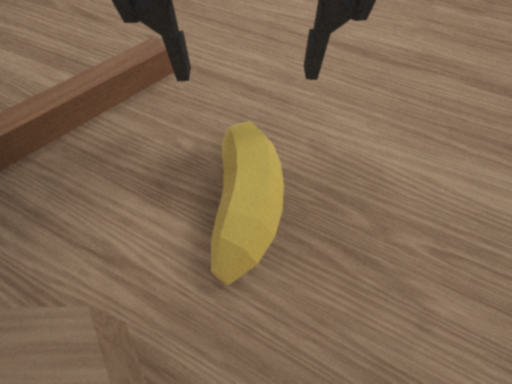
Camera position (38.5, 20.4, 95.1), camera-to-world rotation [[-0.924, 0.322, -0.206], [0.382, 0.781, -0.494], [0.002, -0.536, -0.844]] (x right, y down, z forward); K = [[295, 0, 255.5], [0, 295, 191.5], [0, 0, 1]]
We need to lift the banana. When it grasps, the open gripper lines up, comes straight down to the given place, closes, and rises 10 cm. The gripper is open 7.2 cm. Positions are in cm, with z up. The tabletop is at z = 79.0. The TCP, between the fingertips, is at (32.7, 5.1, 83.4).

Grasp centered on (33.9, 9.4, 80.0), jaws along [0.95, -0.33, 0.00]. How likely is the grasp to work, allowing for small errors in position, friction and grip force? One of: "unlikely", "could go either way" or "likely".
likely
